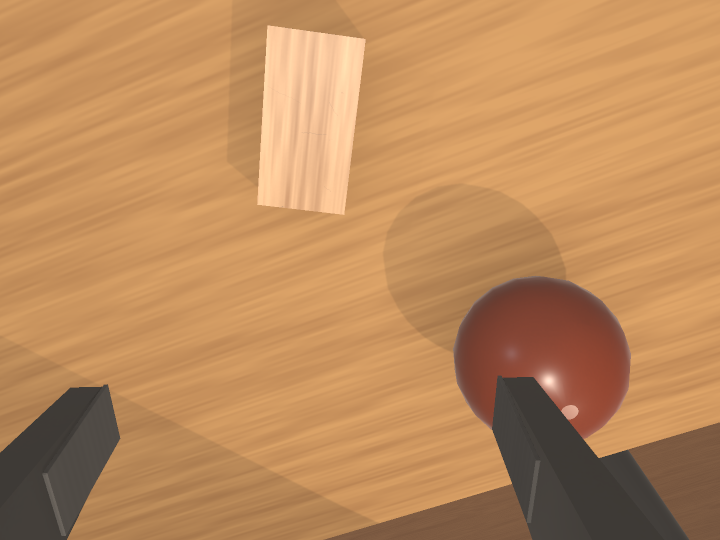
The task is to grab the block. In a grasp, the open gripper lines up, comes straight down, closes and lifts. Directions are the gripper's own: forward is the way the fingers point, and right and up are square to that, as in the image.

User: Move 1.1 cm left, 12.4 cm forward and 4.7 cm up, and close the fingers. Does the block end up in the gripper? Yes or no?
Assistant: Yes

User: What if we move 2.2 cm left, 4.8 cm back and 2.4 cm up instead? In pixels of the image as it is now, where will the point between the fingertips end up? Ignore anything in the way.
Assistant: (70, 500)
